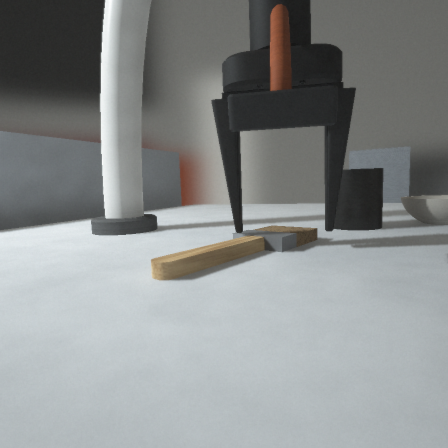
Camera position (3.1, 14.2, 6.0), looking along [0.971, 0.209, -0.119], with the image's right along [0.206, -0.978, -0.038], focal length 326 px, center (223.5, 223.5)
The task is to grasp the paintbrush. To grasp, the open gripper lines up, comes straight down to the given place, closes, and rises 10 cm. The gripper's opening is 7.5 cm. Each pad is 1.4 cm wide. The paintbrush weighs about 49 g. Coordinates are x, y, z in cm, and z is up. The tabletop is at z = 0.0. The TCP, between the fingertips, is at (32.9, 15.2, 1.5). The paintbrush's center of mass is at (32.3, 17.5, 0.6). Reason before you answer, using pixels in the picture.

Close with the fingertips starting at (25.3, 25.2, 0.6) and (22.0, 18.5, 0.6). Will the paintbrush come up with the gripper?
Open fingertips: (144, 259) and (222, 273)
Their height above the table: 0.6 cm
Way in: clear.
The fingers overlap it by 0.6 cm from their tips.
Width at the pads: 1.7 cm
Once gripped, the pads press on it head-on.
Weight: about 49 g
Center of mass: (256, 242), 9.7 cm horizontally from the middle of where it's gripped
The pads can hold that.
Answer: Yes
